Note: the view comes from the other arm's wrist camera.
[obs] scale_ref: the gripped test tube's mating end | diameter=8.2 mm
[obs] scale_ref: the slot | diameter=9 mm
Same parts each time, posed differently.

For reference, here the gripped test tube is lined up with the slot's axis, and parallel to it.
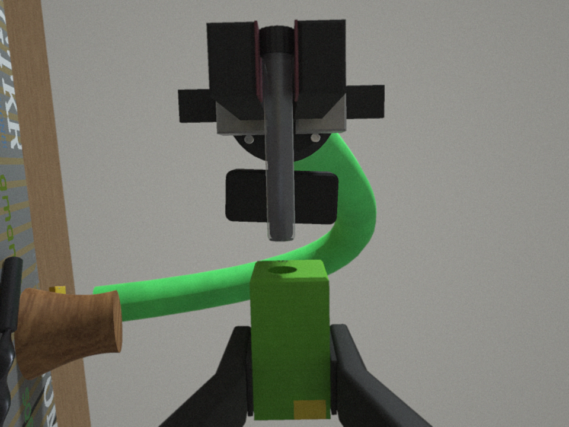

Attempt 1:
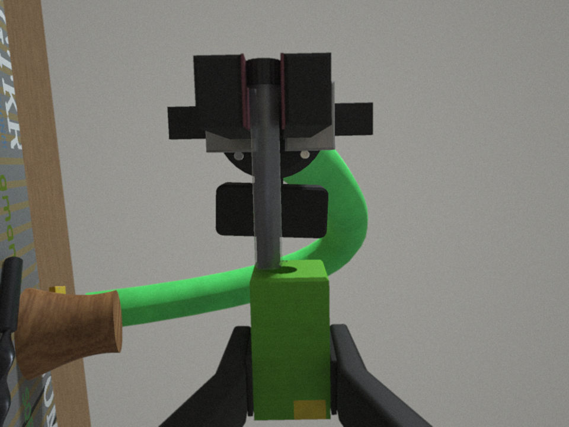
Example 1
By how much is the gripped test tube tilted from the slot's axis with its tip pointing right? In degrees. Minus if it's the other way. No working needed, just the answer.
0.0
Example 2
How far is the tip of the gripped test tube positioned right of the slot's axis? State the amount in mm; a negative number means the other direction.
-4
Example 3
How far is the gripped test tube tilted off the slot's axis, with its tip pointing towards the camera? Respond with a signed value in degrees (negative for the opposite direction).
0.0
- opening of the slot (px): (282, 269)
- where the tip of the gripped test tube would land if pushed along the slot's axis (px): (268, 270)

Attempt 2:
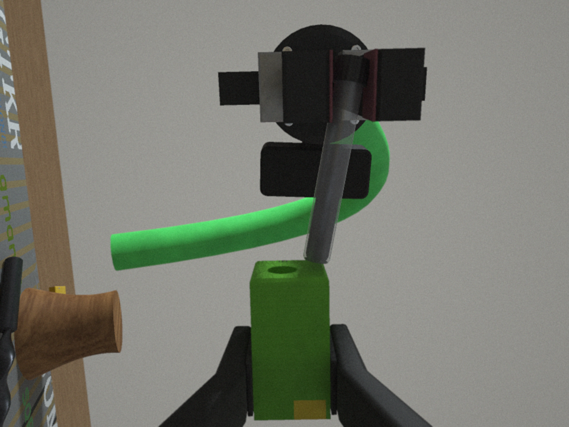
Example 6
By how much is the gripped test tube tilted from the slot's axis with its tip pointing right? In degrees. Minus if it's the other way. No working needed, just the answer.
-11.1
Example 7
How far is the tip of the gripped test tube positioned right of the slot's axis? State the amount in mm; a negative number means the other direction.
10
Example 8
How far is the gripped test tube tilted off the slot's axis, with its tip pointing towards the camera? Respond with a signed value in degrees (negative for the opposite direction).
0.5
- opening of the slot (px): (282, 269)
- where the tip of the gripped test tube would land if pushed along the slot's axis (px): (316, 268)

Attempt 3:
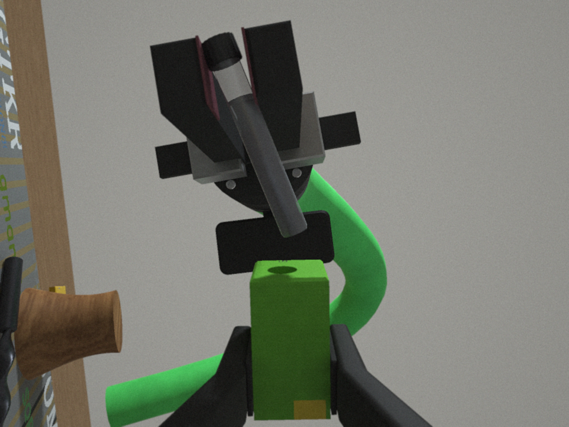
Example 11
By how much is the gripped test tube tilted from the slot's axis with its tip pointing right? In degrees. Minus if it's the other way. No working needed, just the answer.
21.0
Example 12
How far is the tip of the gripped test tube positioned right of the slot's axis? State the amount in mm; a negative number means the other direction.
4
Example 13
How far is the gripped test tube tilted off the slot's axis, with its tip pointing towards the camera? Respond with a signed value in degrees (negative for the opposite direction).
-0.2
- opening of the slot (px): (282, 269)
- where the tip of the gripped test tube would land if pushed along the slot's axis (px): (296, 268)

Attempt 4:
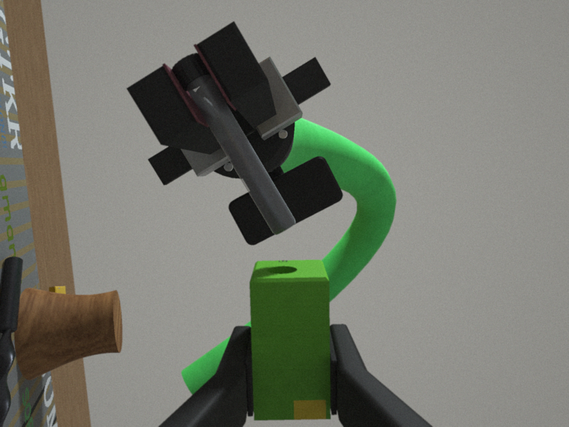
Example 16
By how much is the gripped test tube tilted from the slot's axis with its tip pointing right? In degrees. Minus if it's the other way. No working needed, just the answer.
29.4
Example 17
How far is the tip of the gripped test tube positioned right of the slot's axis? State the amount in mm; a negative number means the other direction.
1
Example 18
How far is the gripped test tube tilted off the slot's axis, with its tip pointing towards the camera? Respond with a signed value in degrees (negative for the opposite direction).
2.5
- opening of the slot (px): (282, 269)
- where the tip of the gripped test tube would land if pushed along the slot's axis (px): (286, 263)

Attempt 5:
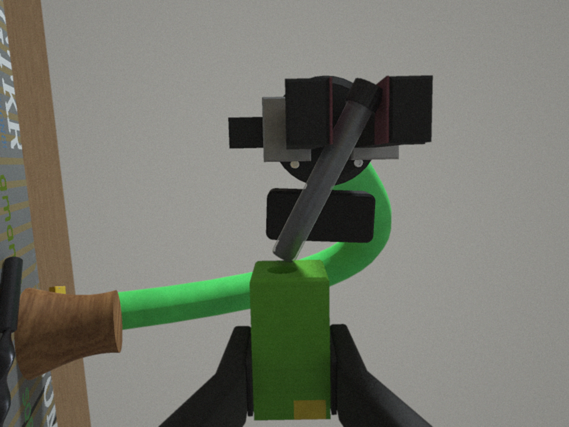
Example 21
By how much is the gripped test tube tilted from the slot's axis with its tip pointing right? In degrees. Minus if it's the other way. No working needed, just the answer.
-27.9
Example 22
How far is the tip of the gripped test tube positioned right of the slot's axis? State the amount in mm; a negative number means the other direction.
0
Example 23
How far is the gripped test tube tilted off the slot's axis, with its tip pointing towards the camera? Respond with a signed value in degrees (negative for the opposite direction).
-0.7
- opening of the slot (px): (282, 269)
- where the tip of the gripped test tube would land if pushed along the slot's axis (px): (283, 262)

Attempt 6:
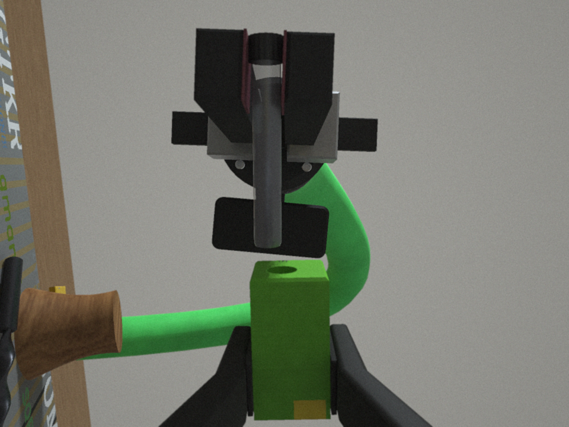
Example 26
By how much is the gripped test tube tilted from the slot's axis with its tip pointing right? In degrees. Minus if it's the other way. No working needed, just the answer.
-1.1
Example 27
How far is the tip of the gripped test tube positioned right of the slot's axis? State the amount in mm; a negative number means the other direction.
-4
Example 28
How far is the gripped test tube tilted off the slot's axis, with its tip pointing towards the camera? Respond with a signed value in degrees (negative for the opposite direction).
-1.8
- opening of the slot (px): (282, 269)
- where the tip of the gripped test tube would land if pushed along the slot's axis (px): (268, 269)
